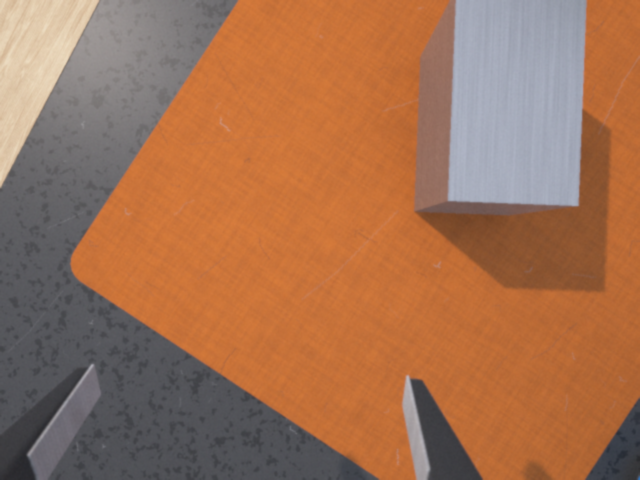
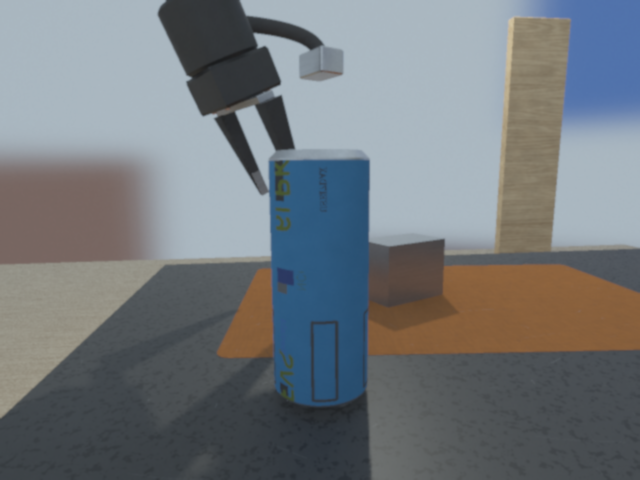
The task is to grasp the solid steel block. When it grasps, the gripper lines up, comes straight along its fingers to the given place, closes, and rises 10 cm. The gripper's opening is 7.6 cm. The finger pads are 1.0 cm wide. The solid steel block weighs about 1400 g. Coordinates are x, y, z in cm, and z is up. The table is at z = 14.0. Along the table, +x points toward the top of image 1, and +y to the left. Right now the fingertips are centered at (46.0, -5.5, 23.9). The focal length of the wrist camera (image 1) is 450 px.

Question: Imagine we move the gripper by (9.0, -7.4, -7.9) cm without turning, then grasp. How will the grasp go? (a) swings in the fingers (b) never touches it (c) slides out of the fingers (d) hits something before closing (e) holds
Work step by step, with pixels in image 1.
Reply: Open fingertips: (364, 109) and (544, 115)
Their height above the table: 2.0 cm
Way in: clear.
The fingers overlap it by 4.3 cm from their tips.
Width at the pads: 4.4 cm
Once gripped, the pads press on it head-on.
Weight: about 1400 g
Center of mass: (486, 119)
The pads can hold that.
Answer: e

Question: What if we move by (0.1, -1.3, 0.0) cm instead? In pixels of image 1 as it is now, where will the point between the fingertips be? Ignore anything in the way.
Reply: (302, 379)

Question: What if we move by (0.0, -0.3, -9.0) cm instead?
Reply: (289, 320)

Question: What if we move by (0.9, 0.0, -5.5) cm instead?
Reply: (274, 311)

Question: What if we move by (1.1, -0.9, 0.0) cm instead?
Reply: (286, 342)

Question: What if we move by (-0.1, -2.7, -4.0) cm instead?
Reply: (351, 350)

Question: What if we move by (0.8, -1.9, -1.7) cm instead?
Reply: (325, 338)

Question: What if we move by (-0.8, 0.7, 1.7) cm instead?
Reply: (205, 450)
